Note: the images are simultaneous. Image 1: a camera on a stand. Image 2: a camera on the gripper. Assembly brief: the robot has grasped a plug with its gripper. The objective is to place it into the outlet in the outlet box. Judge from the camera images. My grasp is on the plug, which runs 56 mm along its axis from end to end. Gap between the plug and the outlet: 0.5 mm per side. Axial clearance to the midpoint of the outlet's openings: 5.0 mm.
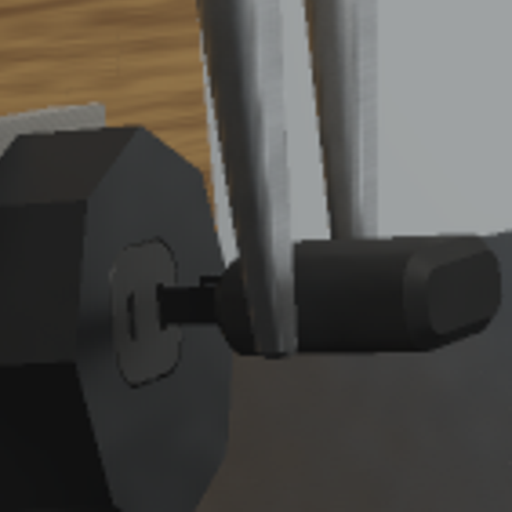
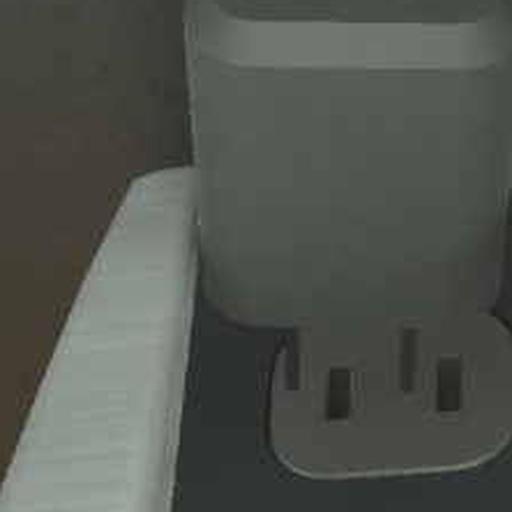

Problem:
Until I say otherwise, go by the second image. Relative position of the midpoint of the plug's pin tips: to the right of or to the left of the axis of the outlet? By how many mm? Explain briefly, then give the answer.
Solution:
Leading end at [349, 371], outlet at [392, 386]
Gap along the axis ≈ 5.0 mm
Pushed straight in, it lands at [357, 397]
Its miss has a component of 37.6 px left
Scale that way ≈ 8.69 px/mm
Offset = 37.6 / 8.69 = 4.3 mm
Final answer: left, 4.3 mm
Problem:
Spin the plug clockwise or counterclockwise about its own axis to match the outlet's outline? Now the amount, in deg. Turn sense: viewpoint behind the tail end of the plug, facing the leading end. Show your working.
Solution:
Across its leading end, its midline runs from [286, 370] to [412, 371]
Matched to the outlet, that would run from [286, 368] to [412, 373]
So it's rolled about 2° counterclockwise
Final answer: clockwise, 2°
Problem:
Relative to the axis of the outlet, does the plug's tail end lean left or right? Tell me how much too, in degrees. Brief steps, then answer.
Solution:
Leading end at [349, 371]
50 mm back along its center line: [356, 33]
If it were straight, that would be at [257, 38]
The difference has a component of 97.8 px right
At about 10.88 px/mm, that's 97.8 / 10.88 = 9.0 mm
Its tail end leans asin(9.0 / 50) = 10° that way, so its leading end points left
Final answer: right, 10°
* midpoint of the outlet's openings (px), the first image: [147, 312]
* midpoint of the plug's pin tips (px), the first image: [182, 300]
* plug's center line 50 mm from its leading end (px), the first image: [434, 292]
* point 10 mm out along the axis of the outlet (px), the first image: [200, 308]
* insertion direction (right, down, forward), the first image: [-0.94, 0.12, 0.32]
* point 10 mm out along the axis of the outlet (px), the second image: [379, 331]
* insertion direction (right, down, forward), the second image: [0.16, 0.75, 0.64]
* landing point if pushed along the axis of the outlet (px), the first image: [155, 301]
